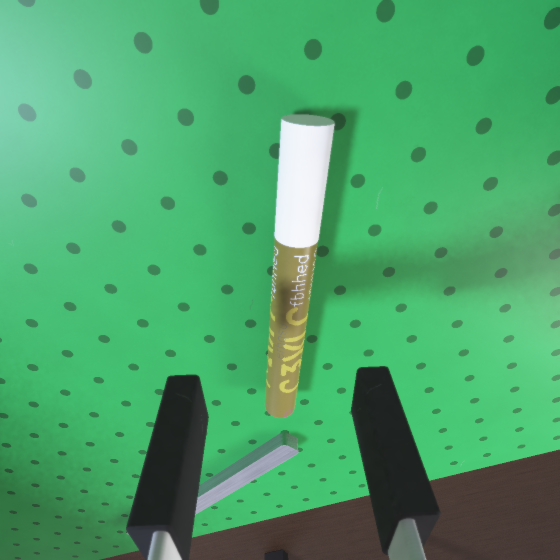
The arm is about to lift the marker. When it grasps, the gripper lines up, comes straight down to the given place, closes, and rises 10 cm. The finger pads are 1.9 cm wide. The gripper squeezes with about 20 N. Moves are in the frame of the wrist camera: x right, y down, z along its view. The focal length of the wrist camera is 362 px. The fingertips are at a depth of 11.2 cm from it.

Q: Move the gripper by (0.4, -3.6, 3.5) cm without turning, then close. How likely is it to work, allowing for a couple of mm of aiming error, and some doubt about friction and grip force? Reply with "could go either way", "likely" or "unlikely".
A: likely
